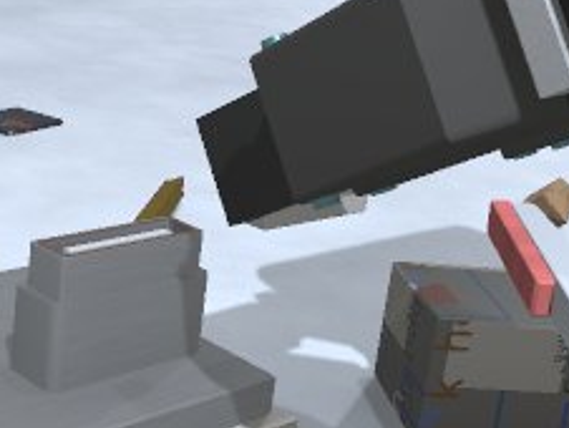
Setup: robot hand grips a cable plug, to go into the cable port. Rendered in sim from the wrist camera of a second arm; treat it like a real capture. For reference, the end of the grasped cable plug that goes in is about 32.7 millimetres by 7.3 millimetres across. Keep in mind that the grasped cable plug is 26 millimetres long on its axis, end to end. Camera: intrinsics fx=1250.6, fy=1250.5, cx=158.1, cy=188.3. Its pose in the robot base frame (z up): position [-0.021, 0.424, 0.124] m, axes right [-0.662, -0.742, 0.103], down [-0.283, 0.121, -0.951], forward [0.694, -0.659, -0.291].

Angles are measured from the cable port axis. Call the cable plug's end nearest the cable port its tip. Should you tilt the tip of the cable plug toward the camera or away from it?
away
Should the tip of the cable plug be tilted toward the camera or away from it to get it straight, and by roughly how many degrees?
Away from the camera, 2°
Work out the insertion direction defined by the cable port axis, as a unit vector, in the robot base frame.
[0.00, 0.00, -1.00]
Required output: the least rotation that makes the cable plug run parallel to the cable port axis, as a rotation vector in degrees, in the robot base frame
[-2, 0, 0]
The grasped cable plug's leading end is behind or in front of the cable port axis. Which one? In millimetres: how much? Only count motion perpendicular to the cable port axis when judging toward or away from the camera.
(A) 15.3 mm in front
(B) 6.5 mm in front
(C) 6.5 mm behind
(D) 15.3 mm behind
C
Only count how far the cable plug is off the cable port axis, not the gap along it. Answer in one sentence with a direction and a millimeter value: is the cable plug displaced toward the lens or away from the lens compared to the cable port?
It is displaced 6.5 mm away from the lens.
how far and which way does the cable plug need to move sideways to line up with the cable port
35.6 mm left
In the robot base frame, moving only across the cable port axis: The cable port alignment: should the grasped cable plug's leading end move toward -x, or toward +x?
+x
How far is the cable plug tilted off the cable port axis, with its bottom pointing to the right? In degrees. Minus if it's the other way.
-2
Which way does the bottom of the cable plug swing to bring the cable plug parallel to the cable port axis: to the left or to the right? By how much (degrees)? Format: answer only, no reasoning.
Right, 2 degrees
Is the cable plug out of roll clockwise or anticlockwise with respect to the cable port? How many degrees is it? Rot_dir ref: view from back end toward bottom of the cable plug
Anticlockwise, 3 degrees
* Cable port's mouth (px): (119, 236)
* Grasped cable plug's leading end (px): (303, 215)
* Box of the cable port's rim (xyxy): [41, 218, 193, 255]
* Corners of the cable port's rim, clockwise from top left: (41, 242), (168, 218), (193, 230), (65, 255)
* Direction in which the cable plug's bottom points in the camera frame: [-0.13, 0.95, 0.27]
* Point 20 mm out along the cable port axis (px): (129, 138)
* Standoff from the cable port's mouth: 6.8 mm
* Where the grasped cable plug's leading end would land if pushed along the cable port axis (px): (298, 247)
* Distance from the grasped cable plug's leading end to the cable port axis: 36.2 mm
